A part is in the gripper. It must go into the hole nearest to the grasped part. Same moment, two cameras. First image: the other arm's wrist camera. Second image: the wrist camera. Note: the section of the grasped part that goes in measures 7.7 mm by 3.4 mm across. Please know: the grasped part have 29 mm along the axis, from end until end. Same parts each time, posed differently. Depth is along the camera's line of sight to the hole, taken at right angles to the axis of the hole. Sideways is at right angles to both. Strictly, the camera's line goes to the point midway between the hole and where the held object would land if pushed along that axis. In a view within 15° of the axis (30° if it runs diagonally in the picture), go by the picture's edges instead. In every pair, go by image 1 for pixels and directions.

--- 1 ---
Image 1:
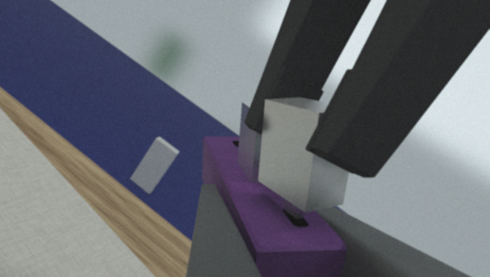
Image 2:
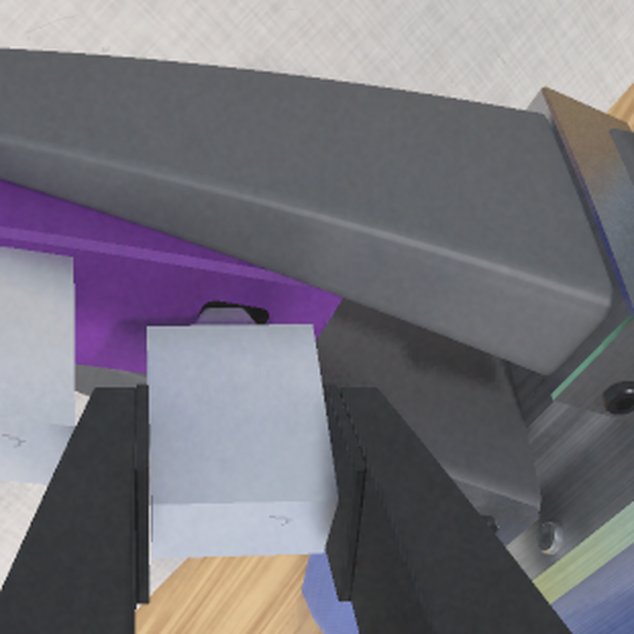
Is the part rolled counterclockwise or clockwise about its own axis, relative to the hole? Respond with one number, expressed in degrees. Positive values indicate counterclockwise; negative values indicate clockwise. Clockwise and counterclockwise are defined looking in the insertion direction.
16
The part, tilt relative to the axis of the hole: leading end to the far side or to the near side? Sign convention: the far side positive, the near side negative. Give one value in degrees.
-1
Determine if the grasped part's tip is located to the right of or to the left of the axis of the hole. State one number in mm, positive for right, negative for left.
0
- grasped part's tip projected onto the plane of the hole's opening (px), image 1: (294, 214)

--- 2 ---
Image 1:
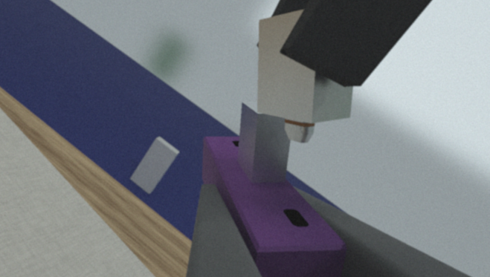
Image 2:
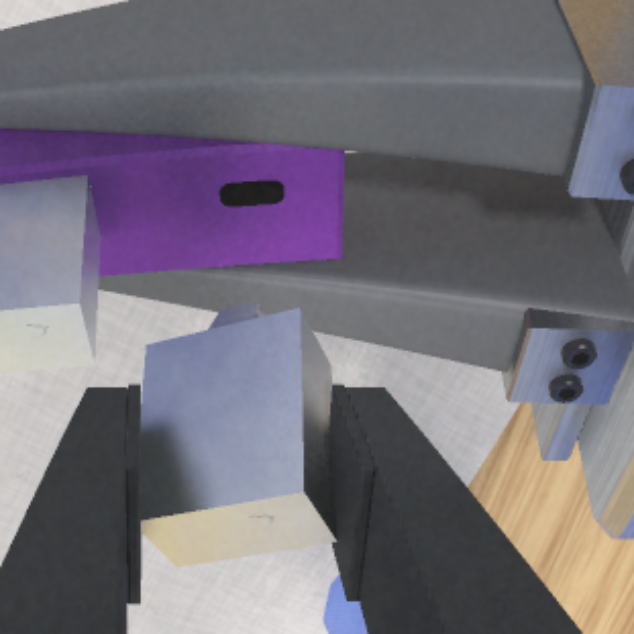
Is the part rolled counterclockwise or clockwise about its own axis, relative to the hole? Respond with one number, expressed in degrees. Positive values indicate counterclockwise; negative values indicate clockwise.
19
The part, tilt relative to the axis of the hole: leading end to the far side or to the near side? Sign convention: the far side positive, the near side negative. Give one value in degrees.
-2
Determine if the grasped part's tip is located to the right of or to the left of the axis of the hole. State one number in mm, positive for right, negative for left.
-2
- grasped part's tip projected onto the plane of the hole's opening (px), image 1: (288, 212)
